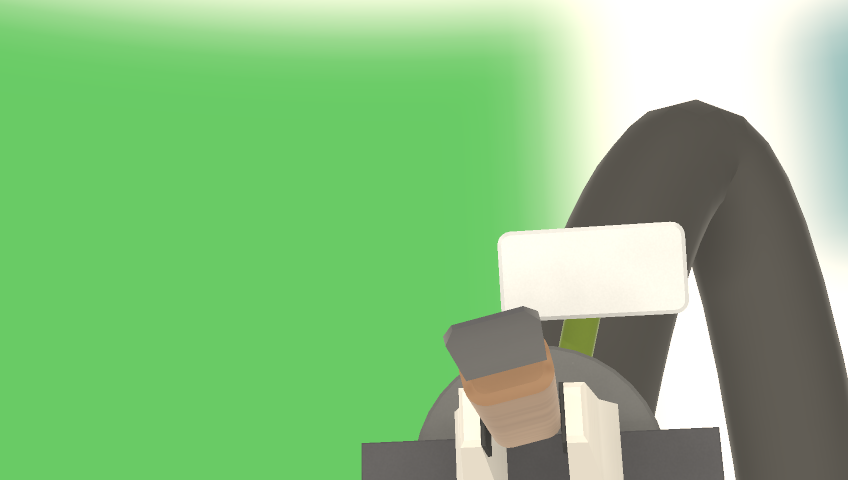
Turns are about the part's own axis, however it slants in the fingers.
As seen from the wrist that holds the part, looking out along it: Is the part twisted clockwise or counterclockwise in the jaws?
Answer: Clockwise
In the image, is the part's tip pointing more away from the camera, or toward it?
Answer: Toward
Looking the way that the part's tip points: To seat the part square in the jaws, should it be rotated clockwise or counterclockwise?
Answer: Counterclockwise
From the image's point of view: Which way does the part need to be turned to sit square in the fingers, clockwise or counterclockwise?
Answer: Clockwise
